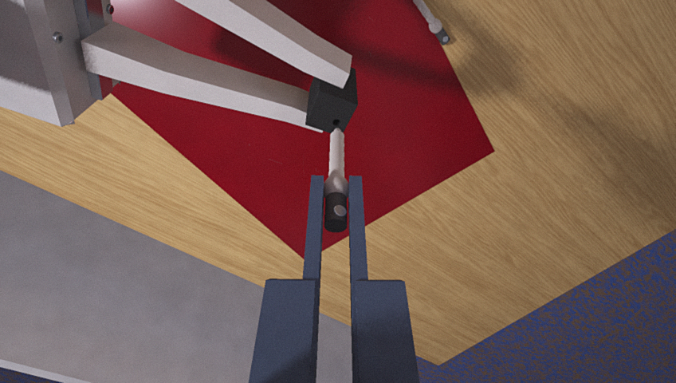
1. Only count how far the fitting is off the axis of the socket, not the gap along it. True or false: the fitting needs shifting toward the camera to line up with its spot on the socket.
False
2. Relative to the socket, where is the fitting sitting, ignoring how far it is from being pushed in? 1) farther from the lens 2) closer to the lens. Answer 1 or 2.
2
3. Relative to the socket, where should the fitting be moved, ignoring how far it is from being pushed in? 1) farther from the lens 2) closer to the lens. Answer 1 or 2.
1
